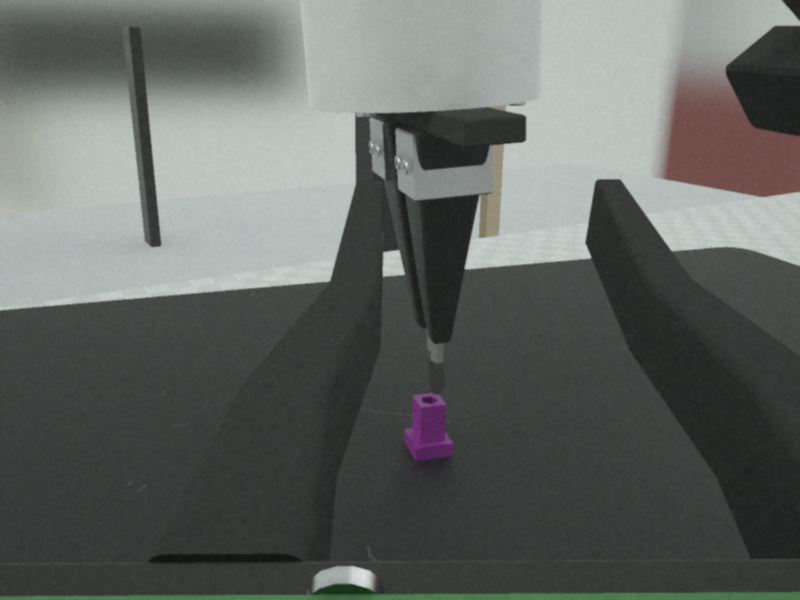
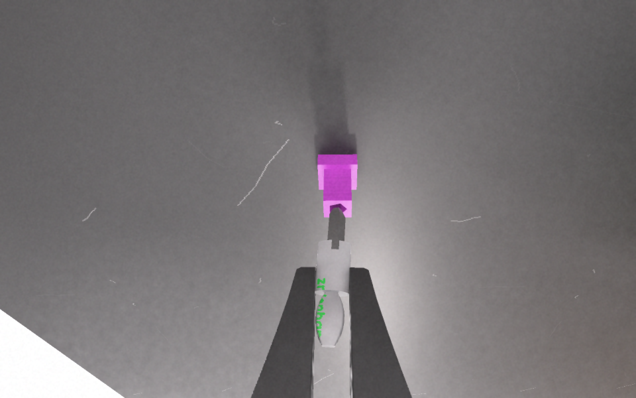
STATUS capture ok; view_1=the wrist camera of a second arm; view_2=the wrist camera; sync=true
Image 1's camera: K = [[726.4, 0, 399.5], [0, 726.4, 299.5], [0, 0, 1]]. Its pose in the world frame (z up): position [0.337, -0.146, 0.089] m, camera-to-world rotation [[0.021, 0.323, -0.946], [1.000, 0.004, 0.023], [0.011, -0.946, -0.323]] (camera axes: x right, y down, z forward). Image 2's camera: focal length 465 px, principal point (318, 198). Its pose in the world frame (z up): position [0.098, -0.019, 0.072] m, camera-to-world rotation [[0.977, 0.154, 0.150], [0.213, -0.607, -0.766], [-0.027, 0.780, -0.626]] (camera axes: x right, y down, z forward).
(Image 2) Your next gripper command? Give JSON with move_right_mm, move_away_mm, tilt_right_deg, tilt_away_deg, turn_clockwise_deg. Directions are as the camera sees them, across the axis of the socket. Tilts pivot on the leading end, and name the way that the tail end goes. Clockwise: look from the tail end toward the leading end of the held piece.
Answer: {"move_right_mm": 0.1, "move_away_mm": 2.4, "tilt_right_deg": 3, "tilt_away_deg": -2, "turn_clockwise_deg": -1}
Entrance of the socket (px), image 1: (429, 400)
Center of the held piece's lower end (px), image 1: (436, 393)
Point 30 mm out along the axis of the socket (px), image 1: (431, 312)
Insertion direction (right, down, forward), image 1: [-0.01, 0.95, 0.32]
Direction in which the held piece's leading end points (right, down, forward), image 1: [0.04, 0.96, 0.28]
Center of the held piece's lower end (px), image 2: (337, 209)
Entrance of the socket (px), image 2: (337, 209)
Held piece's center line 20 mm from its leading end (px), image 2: (333, 267)
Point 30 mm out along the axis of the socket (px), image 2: (337, 296)
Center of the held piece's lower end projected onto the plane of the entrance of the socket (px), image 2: (337, 204)
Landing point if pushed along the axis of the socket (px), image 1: (436, 399)
